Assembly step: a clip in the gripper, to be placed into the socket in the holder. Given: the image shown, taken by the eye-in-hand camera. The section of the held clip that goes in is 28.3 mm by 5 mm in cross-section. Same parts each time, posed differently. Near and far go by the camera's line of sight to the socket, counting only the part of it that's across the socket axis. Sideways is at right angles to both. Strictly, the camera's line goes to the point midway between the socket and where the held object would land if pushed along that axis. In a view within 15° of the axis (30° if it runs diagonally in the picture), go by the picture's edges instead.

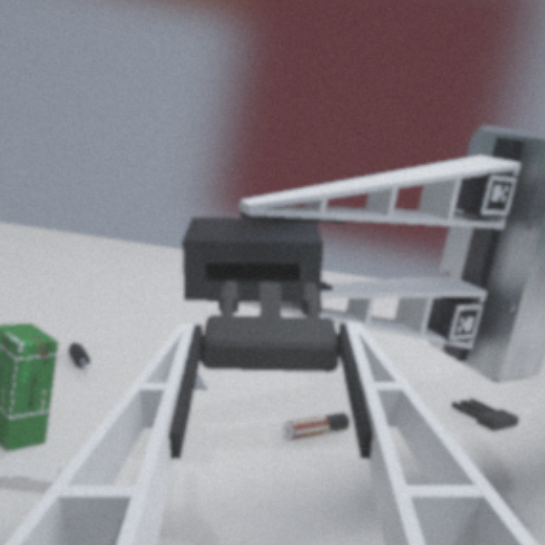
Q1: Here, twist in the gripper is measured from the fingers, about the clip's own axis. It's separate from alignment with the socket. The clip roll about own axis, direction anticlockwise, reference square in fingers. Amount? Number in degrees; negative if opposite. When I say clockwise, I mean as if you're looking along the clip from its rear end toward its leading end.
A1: -2
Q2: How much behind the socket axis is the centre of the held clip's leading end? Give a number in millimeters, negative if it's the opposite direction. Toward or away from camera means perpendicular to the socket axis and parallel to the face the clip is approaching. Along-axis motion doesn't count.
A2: 0
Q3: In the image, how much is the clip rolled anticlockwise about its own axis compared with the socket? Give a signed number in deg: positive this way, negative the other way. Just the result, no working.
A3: 0
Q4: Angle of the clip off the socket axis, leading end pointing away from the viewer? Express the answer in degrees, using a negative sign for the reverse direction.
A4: -4
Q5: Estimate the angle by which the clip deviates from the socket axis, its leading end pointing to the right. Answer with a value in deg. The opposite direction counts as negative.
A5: +1
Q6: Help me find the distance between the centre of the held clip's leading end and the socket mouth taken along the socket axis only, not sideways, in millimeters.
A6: 15

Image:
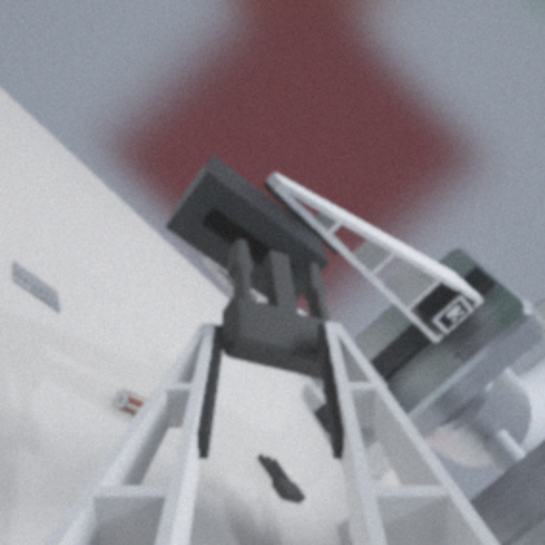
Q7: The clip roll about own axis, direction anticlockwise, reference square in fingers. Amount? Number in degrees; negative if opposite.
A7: -28
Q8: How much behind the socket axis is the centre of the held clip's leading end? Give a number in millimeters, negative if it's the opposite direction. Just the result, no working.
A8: +3
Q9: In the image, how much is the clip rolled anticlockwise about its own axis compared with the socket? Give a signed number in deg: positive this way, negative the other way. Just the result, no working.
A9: +12
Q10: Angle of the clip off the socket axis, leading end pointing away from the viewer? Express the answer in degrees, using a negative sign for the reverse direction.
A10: -24
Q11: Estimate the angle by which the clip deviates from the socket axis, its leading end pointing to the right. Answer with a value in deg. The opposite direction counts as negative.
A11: -1
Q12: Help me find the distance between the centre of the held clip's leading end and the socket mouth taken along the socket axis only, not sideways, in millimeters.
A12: 4

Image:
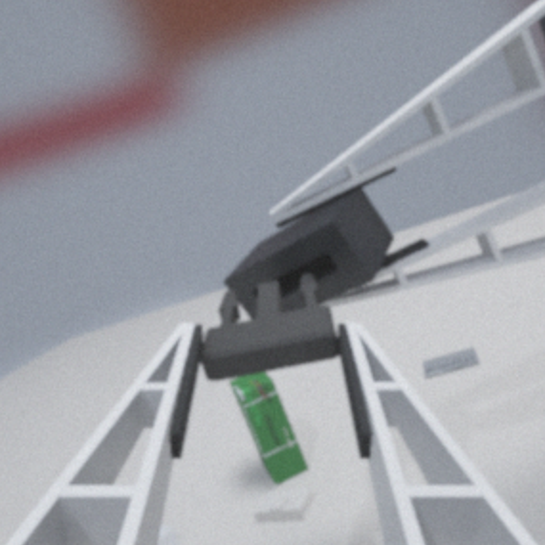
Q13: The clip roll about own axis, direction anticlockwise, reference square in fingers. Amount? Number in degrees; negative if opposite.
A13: +13
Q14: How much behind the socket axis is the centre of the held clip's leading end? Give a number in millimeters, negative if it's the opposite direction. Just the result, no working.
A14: +4
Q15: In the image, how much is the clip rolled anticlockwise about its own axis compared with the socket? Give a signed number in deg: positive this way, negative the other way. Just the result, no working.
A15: -24
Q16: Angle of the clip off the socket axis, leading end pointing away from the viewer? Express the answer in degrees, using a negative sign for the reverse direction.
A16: +17
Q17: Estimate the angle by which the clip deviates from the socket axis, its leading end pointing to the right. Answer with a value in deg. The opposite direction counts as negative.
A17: -16
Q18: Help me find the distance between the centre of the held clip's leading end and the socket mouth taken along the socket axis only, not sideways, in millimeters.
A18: 5

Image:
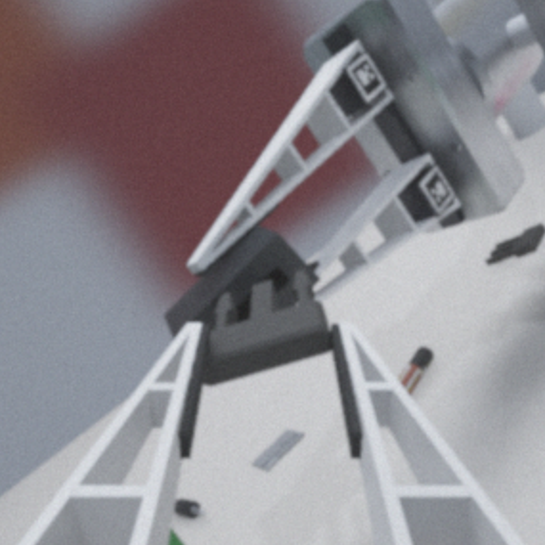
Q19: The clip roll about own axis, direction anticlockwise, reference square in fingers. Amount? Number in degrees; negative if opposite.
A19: +19
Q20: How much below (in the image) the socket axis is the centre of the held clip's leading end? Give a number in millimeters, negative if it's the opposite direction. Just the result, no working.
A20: -6
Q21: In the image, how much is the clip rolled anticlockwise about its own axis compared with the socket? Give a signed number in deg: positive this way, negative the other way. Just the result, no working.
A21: -22
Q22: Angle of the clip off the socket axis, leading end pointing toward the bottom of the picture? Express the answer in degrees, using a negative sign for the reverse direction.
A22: -14
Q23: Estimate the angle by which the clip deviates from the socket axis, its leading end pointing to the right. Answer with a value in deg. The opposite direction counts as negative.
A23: +15
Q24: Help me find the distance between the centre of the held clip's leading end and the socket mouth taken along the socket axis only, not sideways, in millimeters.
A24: 5

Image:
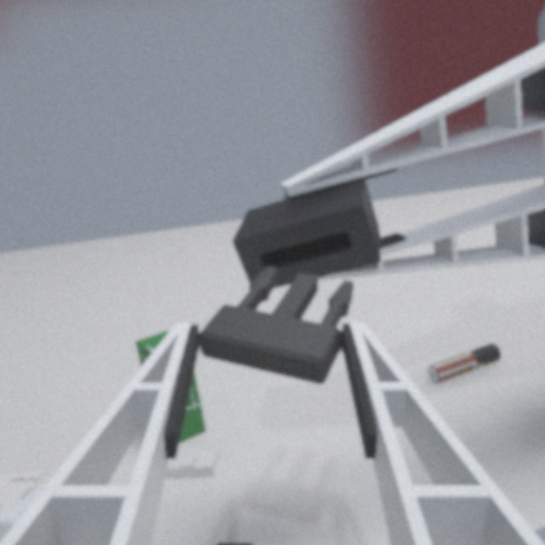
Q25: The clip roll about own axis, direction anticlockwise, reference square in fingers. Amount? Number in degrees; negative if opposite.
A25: +2
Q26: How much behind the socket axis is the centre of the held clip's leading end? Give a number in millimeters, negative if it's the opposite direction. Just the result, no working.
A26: -2
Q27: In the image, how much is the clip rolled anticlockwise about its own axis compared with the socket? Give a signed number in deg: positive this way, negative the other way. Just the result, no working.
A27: -19
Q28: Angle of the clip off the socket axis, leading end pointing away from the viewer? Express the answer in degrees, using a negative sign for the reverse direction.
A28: -7
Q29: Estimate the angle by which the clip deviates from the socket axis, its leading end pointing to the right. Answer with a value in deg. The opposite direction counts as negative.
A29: +12
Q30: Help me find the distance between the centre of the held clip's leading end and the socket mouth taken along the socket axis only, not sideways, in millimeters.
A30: 22

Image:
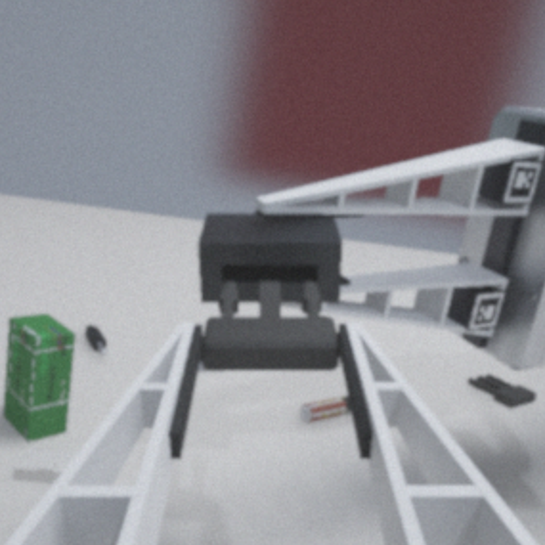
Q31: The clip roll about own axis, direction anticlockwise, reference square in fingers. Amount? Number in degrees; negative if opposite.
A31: 0
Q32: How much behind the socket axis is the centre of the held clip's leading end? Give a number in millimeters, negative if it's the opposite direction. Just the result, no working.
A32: 0
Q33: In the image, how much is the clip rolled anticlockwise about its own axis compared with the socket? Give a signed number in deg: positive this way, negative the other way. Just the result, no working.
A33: 0
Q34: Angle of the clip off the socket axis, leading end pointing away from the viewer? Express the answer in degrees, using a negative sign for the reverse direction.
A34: 0
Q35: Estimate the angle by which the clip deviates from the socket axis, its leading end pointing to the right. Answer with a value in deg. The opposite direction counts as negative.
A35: 0
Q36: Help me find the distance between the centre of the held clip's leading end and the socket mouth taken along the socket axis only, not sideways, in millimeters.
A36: 11

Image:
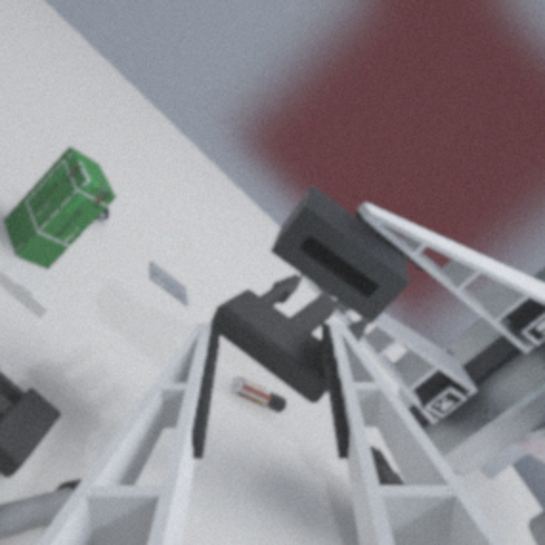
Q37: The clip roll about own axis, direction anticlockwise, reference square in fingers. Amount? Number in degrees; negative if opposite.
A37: -26
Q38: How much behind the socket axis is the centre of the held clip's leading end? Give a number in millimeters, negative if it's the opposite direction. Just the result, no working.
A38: -1
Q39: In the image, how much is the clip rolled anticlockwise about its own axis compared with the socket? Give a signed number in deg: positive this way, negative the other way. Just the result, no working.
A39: +11
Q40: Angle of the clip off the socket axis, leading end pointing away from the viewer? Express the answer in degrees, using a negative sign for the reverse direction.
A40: +2
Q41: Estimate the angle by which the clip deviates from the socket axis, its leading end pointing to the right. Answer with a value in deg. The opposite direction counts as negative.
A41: +20
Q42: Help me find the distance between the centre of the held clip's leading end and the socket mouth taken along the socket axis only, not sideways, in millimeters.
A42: 32

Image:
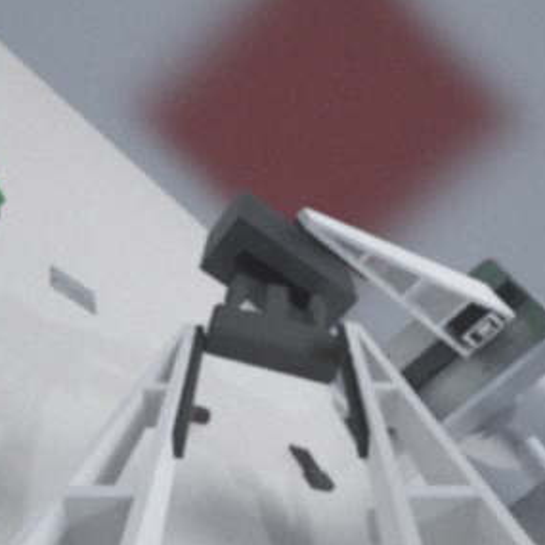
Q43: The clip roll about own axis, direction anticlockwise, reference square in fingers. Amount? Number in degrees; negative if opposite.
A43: -15
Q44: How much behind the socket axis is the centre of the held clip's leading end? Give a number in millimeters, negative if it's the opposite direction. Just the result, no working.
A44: +2
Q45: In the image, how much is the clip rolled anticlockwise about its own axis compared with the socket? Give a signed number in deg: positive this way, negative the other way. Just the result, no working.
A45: +22
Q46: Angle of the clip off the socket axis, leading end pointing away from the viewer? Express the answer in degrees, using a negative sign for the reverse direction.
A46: +2
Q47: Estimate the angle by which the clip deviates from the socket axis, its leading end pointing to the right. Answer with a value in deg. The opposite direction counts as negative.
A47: +2
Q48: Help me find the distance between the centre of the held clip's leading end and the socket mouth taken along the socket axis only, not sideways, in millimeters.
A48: 2
